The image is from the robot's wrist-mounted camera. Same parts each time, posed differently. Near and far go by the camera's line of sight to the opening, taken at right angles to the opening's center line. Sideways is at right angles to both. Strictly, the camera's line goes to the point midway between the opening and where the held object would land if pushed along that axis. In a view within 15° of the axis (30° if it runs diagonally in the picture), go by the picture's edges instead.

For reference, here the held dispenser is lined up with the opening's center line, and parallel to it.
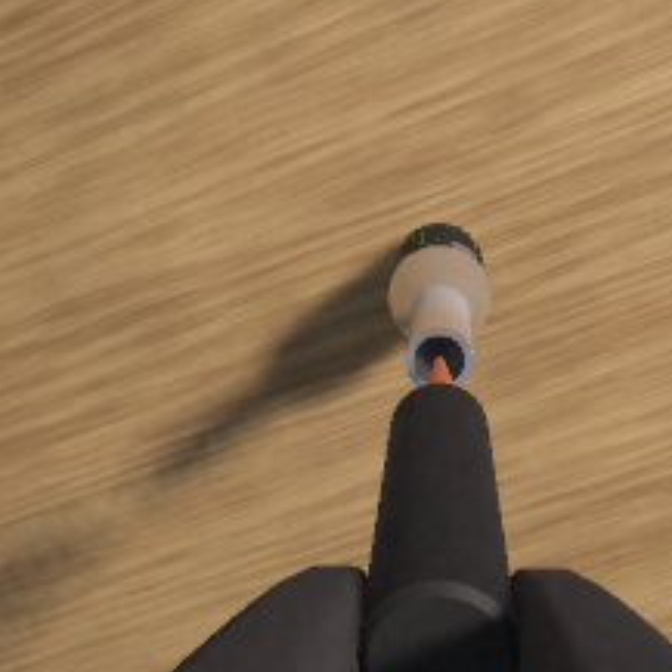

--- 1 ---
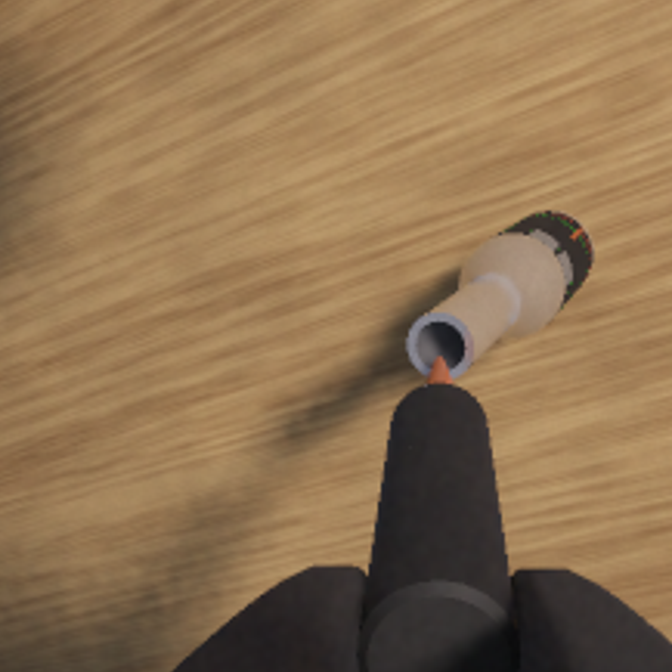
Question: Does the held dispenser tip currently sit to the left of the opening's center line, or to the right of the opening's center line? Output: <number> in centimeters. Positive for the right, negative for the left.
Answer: 0.00
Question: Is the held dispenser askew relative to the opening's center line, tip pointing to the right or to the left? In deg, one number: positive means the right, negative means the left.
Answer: -16
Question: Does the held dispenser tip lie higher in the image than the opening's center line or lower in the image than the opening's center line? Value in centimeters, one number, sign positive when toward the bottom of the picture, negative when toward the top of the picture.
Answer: 0.28
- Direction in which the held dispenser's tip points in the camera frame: [0.04, -0.29, 0.96]

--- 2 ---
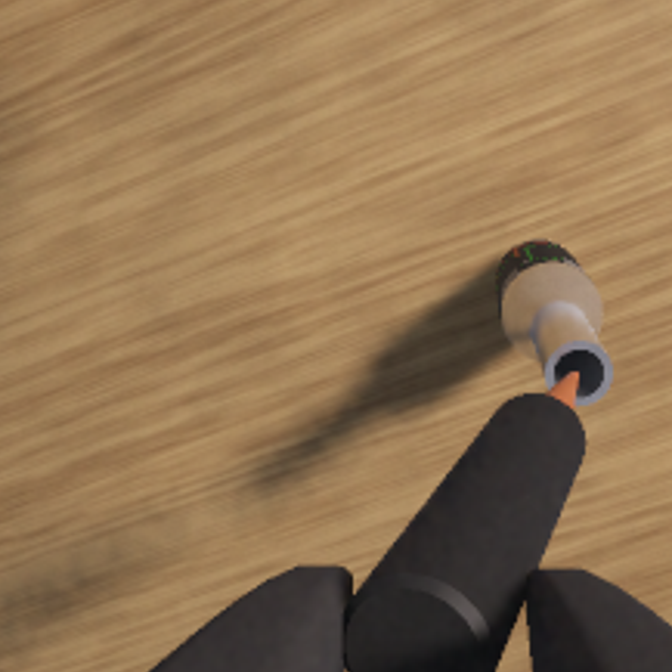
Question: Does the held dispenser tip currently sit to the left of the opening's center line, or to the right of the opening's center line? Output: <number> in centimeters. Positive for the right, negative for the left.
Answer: -0.10
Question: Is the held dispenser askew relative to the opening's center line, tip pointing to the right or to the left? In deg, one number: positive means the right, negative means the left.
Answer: 12
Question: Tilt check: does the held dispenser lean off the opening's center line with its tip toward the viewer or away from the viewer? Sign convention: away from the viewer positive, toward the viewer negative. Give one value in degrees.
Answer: 6
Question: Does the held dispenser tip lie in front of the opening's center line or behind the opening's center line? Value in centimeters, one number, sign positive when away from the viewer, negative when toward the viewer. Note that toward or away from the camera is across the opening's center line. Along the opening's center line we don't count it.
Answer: -0.23
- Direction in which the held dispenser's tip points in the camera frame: [0.30, -0.26, 0.92]
